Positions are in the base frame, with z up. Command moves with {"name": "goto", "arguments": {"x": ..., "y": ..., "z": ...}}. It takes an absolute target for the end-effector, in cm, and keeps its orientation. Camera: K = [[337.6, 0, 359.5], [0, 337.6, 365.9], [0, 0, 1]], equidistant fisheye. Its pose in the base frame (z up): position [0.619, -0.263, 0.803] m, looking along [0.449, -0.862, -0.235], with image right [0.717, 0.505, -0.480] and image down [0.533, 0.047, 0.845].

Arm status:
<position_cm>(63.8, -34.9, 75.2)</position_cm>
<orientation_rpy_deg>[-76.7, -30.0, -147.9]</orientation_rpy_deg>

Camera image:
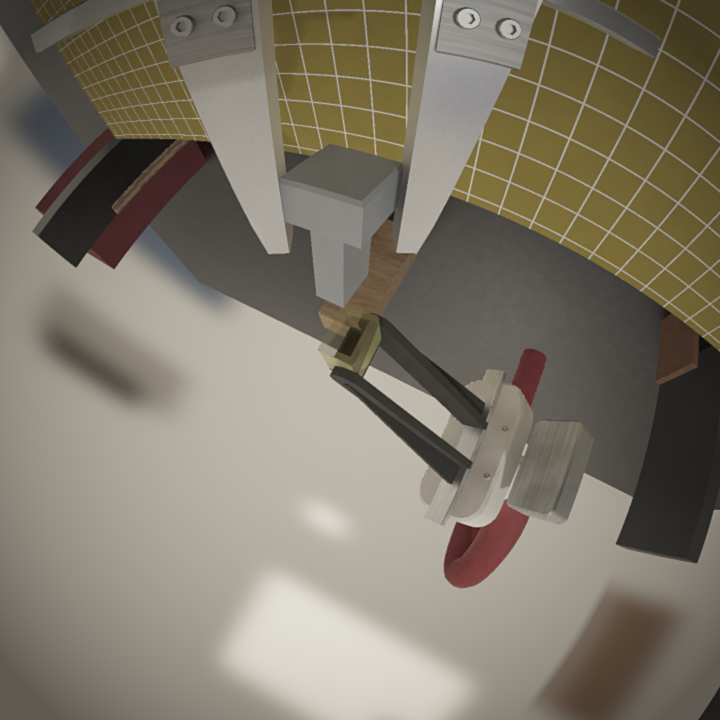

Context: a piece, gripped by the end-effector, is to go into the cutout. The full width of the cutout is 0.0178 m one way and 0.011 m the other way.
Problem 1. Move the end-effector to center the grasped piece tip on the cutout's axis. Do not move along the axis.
{"name": "goto", "arguments": {"x": 63.8, "y": -34.9, "z": 75.7}}
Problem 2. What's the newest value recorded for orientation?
[-76.7, -30.0, -147.9]
